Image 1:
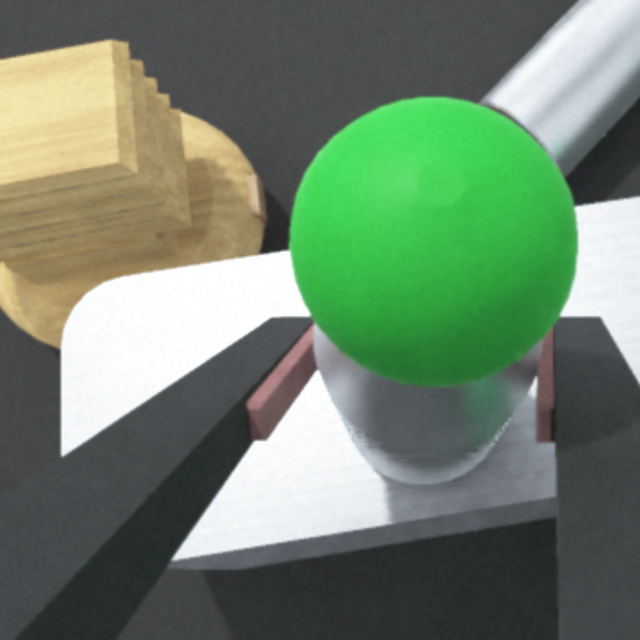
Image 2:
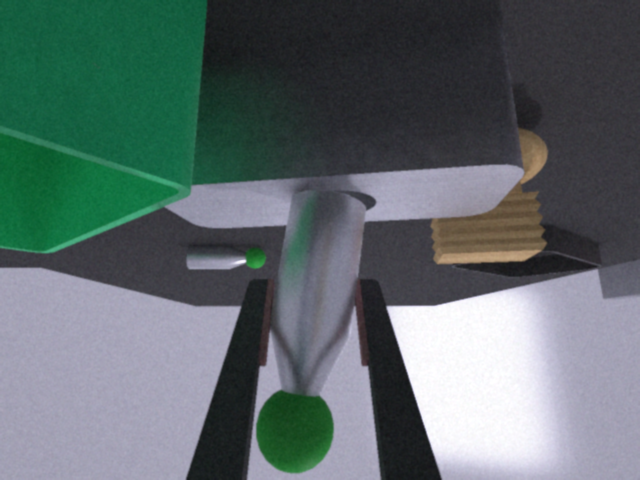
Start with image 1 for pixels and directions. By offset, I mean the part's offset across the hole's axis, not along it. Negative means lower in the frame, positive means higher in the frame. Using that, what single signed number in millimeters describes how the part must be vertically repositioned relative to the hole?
+7.0 mm

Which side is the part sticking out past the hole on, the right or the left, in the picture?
right

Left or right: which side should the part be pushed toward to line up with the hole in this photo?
left

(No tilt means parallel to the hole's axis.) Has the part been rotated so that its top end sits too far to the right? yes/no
yes
